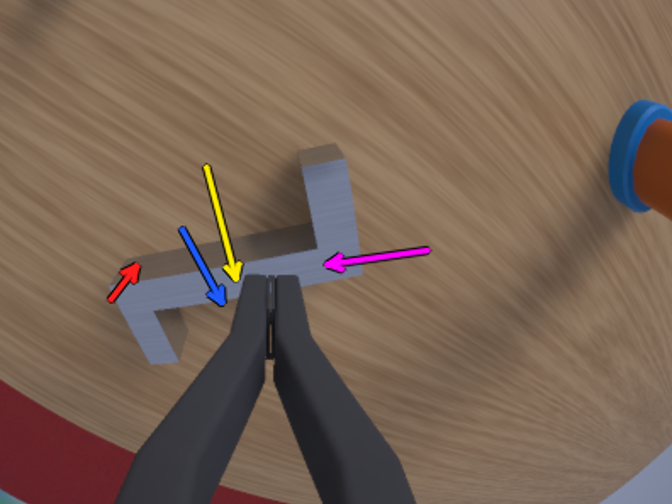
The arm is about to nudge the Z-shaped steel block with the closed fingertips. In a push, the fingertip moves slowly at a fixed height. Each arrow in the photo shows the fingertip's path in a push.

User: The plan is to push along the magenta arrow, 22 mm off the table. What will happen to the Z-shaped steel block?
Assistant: It slides along with almost no turn.
